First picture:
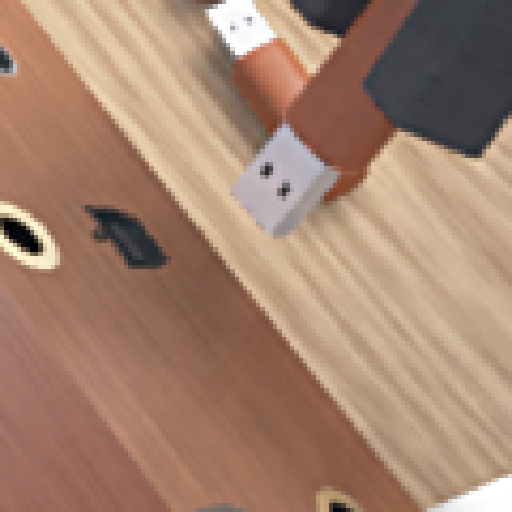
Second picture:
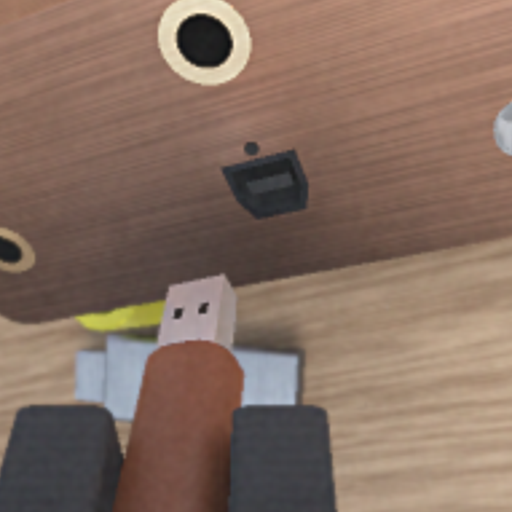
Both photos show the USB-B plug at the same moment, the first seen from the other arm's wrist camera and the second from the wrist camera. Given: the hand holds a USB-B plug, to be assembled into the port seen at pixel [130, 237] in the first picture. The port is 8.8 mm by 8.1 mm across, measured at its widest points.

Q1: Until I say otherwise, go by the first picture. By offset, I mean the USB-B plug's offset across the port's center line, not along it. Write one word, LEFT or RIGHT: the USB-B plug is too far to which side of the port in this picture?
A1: RIGHT
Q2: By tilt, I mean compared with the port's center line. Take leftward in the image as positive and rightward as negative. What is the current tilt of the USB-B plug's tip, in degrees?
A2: -2°
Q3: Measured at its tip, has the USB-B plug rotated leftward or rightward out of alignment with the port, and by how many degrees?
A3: Rightward, 2°
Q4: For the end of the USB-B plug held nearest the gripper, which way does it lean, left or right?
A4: left
